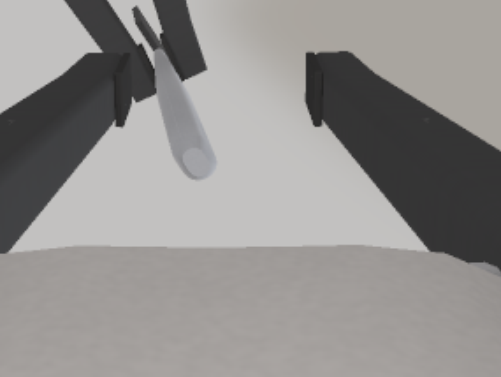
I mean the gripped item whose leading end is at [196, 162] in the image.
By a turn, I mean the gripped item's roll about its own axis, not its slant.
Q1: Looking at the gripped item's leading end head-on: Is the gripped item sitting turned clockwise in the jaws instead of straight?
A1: No
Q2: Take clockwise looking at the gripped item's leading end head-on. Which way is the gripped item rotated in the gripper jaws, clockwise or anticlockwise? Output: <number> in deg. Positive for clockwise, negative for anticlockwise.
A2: -7
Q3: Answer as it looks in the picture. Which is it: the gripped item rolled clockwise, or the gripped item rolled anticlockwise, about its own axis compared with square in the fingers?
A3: Anticlockwise
